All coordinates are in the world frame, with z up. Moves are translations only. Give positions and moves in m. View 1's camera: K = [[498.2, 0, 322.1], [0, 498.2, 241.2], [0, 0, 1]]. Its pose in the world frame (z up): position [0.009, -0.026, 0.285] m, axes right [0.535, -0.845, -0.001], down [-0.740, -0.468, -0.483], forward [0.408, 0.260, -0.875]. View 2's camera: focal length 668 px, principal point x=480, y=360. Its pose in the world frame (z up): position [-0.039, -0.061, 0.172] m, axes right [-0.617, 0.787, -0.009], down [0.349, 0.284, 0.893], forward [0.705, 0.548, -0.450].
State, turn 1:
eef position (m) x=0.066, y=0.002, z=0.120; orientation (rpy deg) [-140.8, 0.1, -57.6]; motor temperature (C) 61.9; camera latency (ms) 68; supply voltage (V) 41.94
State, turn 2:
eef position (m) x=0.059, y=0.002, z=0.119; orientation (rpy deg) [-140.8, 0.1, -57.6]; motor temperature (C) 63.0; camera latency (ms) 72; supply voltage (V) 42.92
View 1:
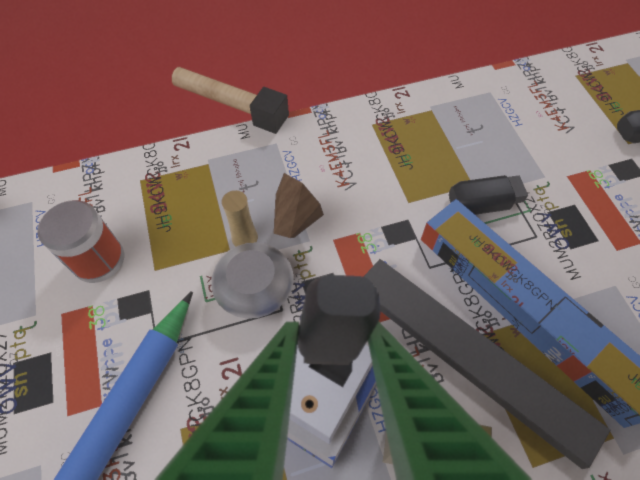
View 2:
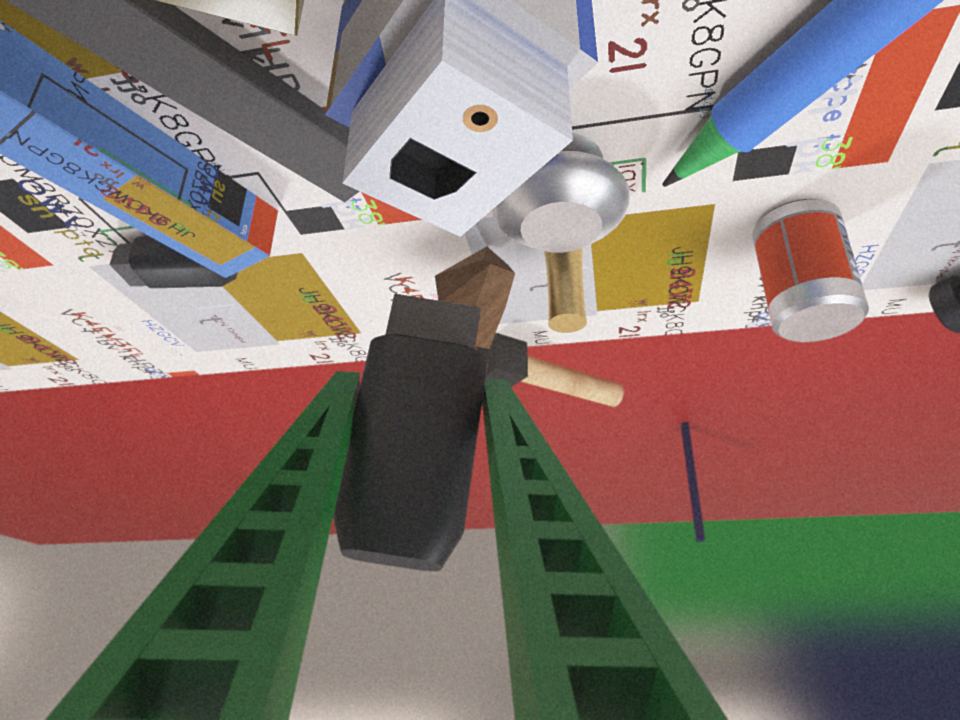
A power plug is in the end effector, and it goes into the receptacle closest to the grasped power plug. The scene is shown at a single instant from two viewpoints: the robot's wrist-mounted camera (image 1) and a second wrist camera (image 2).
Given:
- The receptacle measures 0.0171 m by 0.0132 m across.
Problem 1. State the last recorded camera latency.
72 ms
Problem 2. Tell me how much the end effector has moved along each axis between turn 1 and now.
x=-0.007, y=0.000, z=-0.001
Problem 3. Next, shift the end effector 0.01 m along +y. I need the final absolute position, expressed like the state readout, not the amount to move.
x=0.059, y=0.012, z=0.119
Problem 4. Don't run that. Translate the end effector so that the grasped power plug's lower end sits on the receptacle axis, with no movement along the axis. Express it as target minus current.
x=0.006, y=0.000, z=0.000
